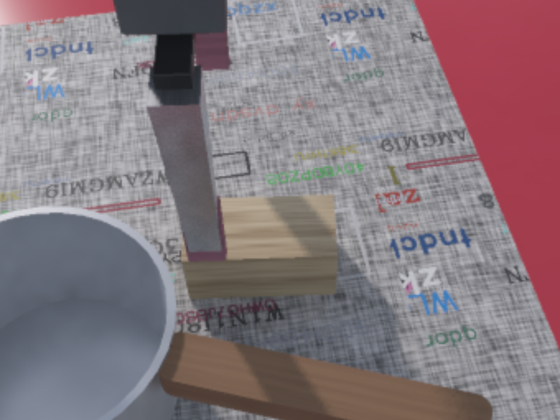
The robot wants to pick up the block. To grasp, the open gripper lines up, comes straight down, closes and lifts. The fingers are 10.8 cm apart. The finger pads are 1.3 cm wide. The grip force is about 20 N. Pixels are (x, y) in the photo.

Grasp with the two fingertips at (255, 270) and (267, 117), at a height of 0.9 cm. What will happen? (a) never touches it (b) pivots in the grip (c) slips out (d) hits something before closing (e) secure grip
d
